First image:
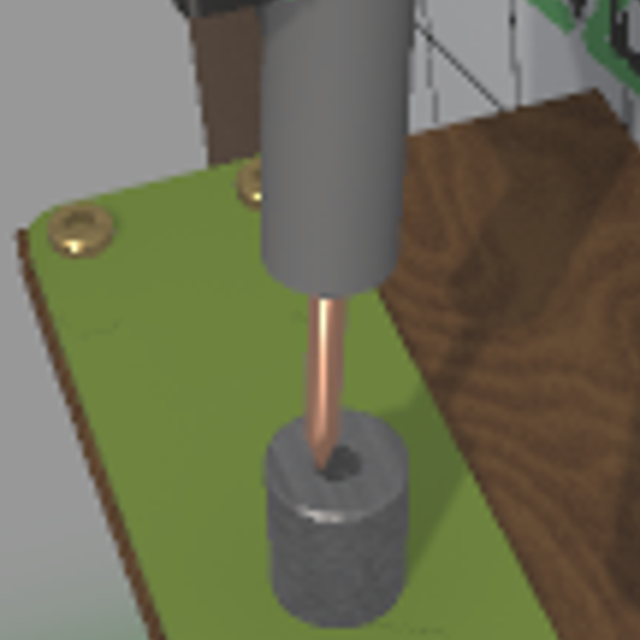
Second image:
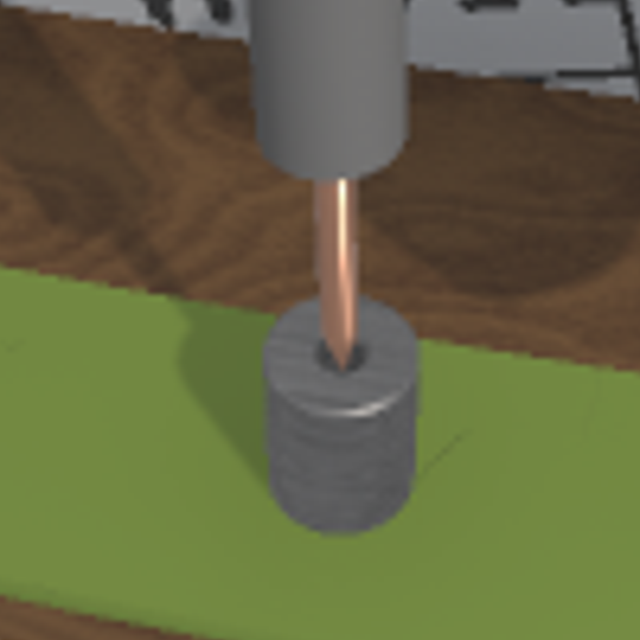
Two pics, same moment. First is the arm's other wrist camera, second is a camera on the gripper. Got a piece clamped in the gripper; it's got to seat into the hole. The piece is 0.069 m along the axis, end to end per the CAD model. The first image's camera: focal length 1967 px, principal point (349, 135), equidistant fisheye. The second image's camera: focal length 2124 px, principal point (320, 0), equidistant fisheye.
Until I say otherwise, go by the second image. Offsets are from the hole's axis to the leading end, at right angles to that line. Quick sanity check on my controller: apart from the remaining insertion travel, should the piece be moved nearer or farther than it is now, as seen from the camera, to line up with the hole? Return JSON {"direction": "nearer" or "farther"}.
{"direction": "farther"}

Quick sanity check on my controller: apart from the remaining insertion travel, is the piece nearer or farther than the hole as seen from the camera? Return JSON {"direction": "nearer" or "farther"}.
{"direction": "nearer"}

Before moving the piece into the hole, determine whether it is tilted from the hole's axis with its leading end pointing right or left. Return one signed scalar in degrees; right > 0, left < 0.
2

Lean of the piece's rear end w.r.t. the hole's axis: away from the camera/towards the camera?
away

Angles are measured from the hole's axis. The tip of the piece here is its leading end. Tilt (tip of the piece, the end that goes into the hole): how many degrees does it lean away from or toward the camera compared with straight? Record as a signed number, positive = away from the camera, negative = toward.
-4°

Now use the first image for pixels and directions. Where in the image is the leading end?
(320, 467)

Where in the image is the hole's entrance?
(336, 460)

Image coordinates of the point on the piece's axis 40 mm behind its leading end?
(336, 82)

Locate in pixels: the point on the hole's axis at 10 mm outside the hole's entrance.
(335, 382)

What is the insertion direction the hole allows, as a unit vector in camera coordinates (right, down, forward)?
[0.00, 0.74, 0.67]

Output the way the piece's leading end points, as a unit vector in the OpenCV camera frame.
[-0.04, 0.78, 0.62]

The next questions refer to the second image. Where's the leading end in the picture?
(342, 366)

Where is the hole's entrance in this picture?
(341, 351)

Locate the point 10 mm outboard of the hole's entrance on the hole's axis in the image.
(342, 266)

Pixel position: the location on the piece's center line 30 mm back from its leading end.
(328, 66)

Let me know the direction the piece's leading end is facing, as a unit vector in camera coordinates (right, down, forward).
[0.04, 0.78, 0.62]

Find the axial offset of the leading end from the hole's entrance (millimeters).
0.2 mm

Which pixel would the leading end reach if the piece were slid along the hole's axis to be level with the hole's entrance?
(342, 367)

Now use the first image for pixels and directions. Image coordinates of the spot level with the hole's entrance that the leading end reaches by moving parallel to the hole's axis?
(320, 468)

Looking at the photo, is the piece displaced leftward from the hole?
Yes

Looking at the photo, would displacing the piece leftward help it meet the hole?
No
